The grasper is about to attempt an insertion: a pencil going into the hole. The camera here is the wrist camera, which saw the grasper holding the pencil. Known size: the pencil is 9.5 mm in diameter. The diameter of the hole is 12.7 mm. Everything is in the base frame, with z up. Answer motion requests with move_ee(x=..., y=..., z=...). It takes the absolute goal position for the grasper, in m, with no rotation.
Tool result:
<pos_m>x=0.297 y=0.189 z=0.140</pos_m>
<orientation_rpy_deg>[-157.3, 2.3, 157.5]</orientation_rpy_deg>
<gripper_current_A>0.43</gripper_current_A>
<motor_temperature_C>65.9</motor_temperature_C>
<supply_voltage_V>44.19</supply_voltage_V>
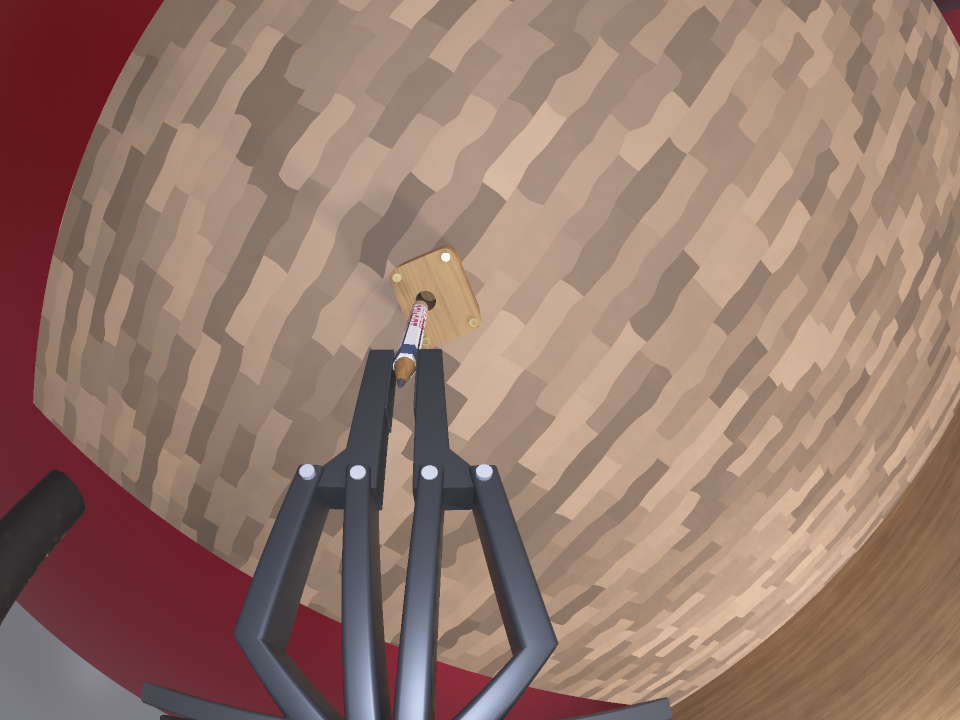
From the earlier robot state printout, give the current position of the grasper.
x=0.297 y=0.189 z=0.140
